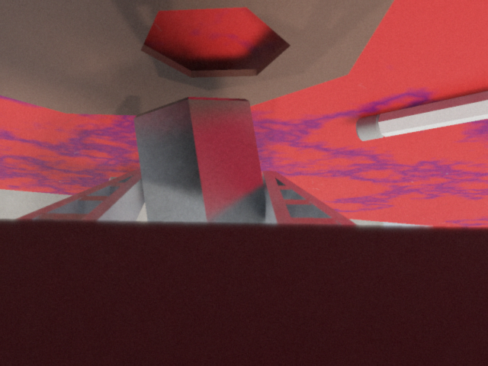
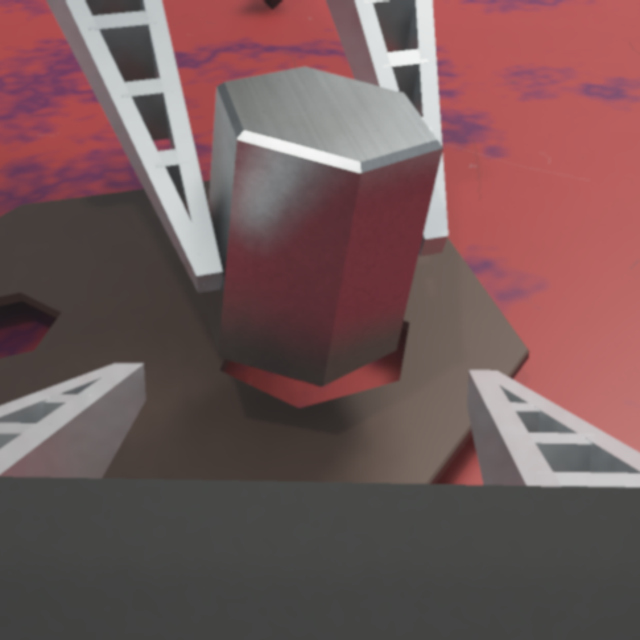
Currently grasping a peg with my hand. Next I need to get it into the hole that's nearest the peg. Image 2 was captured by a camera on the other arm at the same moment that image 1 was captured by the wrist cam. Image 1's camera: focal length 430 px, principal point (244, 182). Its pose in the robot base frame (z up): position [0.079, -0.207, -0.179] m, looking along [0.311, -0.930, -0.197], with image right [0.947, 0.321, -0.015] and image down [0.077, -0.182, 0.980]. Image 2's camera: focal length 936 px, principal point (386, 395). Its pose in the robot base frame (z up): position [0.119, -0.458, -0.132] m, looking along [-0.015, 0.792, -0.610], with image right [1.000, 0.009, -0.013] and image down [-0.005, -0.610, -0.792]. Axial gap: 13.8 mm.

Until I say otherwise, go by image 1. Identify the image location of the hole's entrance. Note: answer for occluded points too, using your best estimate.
(214, 48)

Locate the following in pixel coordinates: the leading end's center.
(194, 115)

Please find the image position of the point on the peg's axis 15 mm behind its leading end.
(202, 166)

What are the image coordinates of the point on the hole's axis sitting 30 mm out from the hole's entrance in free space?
(210, 159)

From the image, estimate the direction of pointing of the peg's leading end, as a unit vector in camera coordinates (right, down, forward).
[-0.16, -0.98, 0.11]

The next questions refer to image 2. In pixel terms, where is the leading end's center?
(297, 326)

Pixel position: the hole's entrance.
(317, 345)

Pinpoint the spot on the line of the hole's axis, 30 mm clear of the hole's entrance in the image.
(307, 204)

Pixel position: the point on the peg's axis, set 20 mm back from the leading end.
(312, 226)

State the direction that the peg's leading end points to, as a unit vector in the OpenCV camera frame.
[-0.18, 0.76, 0.62]

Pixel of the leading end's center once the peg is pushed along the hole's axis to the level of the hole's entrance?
(303, 389)

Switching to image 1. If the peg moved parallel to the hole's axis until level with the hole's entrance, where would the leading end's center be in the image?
(196, 70)

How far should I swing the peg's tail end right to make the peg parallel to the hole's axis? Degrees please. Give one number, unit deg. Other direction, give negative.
-10.5

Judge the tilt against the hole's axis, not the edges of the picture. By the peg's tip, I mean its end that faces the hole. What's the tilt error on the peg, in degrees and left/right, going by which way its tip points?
10.5° left

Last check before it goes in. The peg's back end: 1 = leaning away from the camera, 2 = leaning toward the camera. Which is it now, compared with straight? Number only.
1

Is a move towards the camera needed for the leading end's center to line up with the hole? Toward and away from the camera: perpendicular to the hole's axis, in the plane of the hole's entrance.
Yes

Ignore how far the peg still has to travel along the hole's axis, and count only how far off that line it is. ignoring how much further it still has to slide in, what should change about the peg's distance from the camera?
make it closer

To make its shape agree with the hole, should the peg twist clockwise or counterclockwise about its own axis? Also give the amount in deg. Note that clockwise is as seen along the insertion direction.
23.6 degrees clockwise

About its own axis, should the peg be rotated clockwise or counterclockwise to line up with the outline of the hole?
Clockwise

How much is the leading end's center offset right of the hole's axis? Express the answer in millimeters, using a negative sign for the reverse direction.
-4.8

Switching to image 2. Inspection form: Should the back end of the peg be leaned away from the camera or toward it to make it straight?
The back end should be leaned 2.6° away from the camera.

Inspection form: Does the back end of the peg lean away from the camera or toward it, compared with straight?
The back end leans 2.6° toward the camera.
